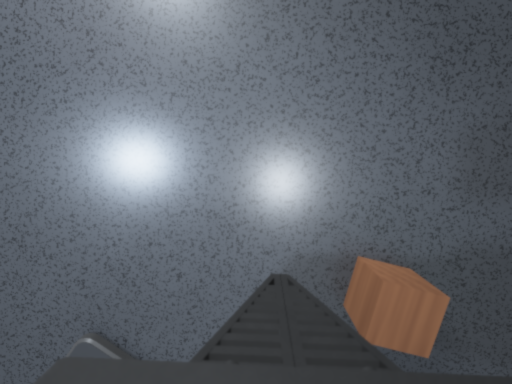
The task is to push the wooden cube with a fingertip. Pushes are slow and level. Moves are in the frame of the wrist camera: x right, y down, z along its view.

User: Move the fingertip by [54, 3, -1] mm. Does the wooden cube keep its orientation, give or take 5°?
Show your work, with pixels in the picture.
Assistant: The push goes from [279, 281] to [380, 288].
In the picture, it goes mostly right.
The center of mass is at [389, 301]. Projected to the push's height, it's at [397, 310].
The push's line passes above the center of mass.
Pushing right, above the center of mass, turns it clockwise.
Answer: No

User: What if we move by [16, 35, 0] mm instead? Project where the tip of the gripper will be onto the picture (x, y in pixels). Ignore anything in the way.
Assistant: [308, 345]

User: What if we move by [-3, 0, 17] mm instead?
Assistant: [271, 271]

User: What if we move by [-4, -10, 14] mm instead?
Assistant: [270, 256]

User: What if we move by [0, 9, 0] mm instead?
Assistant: [279, 298]

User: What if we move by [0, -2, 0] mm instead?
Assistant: [279, 277]

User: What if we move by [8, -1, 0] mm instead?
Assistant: [293, 279]
